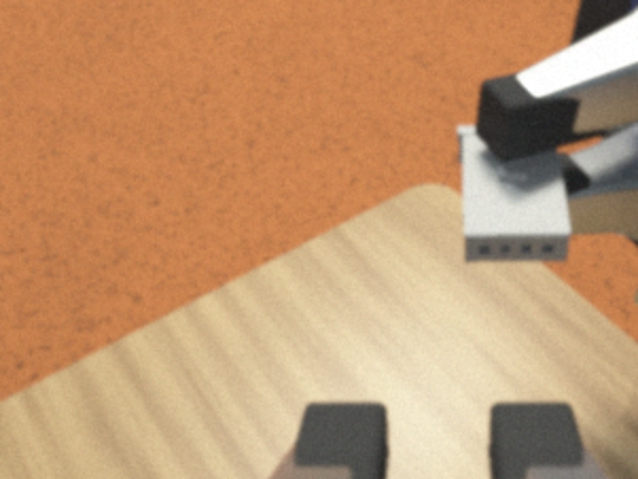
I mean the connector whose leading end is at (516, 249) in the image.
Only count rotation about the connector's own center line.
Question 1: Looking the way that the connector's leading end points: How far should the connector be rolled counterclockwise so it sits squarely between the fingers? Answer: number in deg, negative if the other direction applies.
+6
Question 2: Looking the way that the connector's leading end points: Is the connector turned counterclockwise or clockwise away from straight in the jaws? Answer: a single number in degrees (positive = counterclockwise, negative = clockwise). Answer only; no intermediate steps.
-6
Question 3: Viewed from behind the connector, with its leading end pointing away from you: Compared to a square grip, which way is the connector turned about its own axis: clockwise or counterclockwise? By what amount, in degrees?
clockwise, 6°
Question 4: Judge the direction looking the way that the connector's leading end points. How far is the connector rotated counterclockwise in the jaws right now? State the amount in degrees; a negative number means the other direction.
-6
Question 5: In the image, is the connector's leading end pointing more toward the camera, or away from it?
toward
